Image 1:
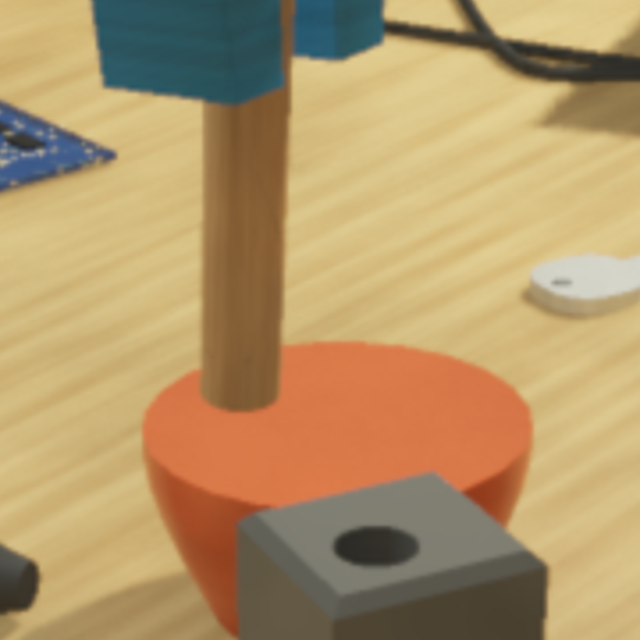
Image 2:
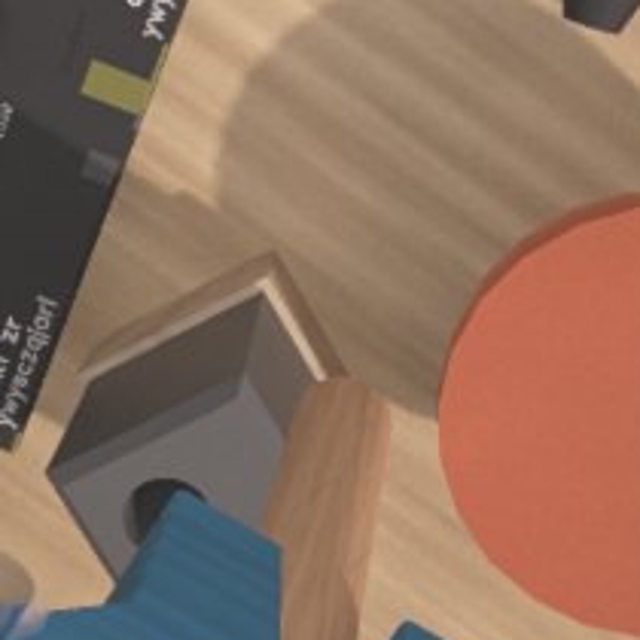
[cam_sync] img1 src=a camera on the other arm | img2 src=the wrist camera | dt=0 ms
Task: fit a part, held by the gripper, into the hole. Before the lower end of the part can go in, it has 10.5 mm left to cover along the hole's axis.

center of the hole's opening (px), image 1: (375, 546)
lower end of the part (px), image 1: (240, 392)
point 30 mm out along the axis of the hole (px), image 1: (379, 312)
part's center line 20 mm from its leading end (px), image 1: (243, 246)
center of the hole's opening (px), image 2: (167, 519)
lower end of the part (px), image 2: (343, 421)
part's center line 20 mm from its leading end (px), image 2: (319, 524)
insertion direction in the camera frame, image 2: [0.08, -0.22, 0.97]
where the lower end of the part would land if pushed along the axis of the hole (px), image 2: (346, 380)
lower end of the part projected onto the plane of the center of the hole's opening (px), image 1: (241, 467)
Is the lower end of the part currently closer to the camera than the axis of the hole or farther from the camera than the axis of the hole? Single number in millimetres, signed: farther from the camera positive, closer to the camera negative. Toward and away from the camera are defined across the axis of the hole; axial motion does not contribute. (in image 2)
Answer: -21.2
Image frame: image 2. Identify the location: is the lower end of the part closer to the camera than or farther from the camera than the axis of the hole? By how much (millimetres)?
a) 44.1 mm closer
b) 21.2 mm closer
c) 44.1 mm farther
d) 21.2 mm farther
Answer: b
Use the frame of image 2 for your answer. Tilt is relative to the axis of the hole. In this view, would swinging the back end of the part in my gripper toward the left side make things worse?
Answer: Yes
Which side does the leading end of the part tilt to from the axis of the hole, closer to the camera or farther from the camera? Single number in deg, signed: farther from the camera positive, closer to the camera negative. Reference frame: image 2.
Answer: -3
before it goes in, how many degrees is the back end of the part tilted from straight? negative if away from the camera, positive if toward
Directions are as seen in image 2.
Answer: -3°
